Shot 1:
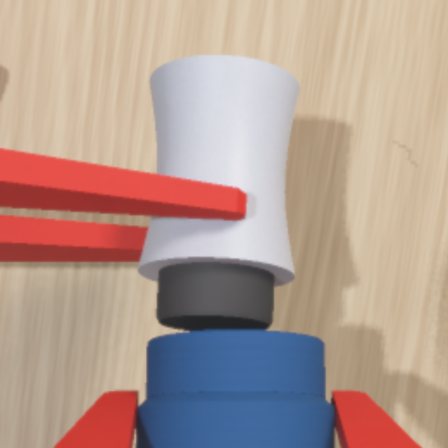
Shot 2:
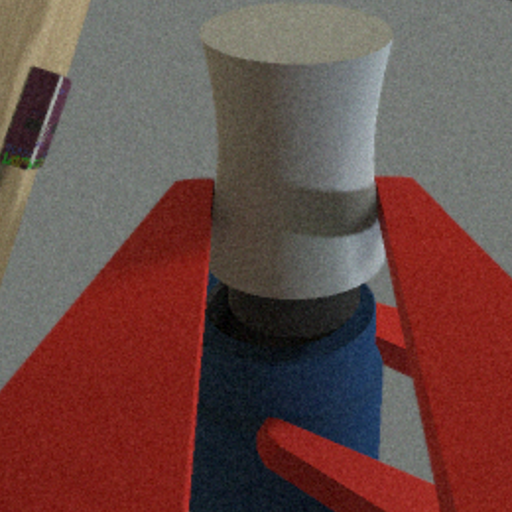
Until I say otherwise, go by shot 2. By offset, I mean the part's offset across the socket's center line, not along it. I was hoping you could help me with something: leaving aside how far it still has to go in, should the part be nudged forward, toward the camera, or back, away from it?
back
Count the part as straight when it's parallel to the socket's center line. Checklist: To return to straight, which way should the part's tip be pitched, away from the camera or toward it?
The tip should be pitched 2° away from the camera.
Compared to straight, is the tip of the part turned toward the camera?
Yes
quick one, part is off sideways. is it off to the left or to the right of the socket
to the right
